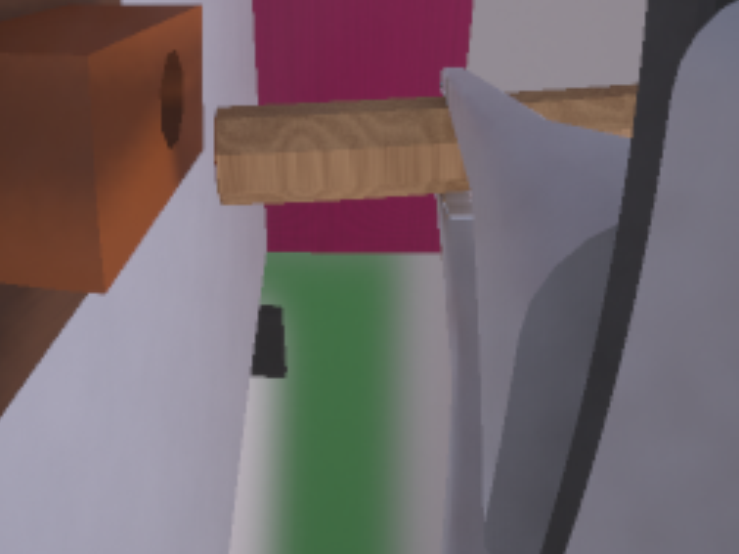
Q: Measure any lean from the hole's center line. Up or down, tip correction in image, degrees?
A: Up 4°
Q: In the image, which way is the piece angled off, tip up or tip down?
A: Tip down
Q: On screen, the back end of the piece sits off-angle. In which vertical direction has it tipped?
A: Up
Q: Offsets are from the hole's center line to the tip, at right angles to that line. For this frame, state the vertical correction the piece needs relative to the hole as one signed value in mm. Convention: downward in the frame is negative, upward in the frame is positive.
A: +11.3 mm
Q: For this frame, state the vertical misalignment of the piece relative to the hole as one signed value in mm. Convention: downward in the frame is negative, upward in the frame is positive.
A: -11.3 mm
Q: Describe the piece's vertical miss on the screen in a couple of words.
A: Too far down
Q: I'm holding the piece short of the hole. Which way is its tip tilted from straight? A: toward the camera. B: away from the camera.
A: A
